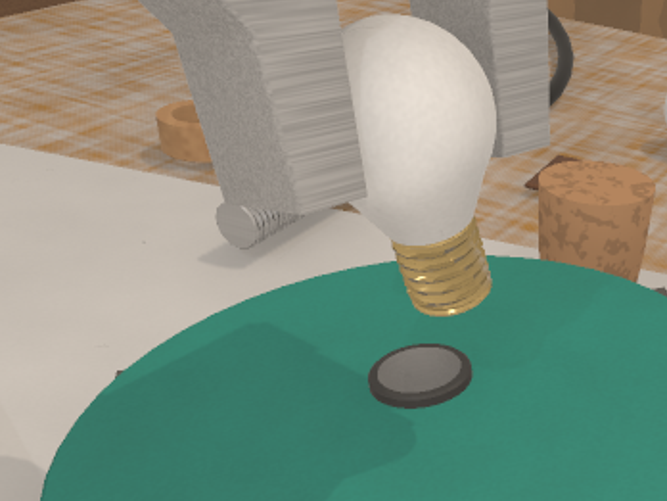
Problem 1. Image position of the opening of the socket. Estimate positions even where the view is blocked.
x=419, y=369
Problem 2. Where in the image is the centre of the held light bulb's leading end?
x=452, y=292
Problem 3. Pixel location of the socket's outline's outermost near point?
x=422, y=391
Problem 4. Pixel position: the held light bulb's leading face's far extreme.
x=447, y=269
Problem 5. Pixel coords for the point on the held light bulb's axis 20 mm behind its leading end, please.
x=413, y=165
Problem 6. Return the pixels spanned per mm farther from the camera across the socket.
3.3
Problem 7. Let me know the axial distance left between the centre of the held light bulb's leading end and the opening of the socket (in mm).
19
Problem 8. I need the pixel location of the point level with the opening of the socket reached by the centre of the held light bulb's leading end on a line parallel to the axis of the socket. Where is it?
x=468, y=404
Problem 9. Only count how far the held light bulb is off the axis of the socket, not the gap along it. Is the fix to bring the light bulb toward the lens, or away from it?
Away from the lens, 12 mm.
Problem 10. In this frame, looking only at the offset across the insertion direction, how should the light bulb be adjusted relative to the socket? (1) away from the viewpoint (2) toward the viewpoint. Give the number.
1
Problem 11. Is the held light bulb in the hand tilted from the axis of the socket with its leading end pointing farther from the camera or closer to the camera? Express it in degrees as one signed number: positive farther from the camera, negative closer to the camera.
7
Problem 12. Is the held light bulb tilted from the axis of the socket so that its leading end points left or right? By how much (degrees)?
7° right
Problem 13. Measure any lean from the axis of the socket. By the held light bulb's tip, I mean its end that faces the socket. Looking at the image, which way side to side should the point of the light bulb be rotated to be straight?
Left
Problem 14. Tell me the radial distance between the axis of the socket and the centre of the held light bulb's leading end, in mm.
14
